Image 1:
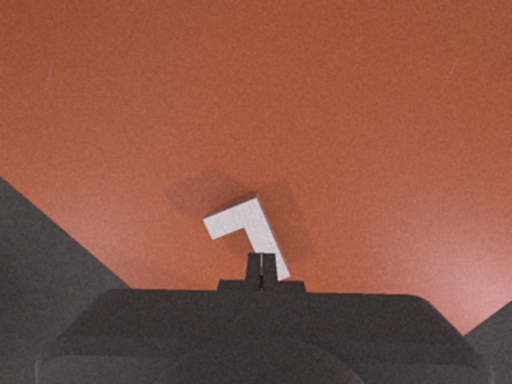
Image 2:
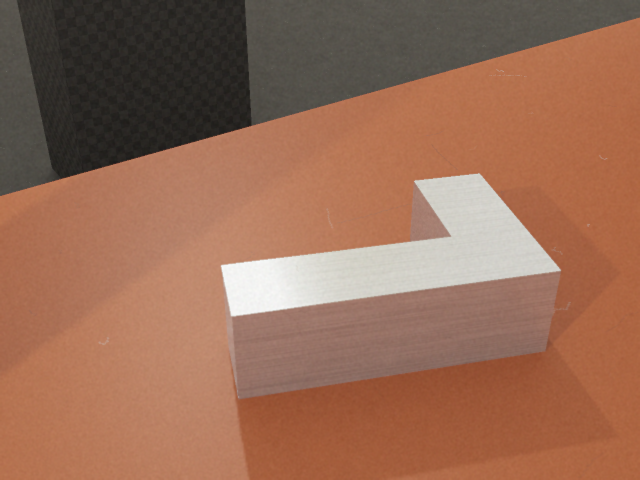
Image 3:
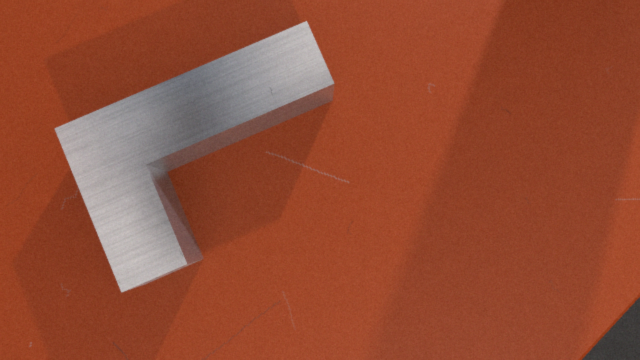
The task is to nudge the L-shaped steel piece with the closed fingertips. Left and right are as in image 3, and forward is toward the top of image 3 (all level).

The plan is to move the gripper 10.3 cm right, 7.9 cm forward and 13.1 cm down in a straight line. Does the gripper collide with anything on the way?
No.
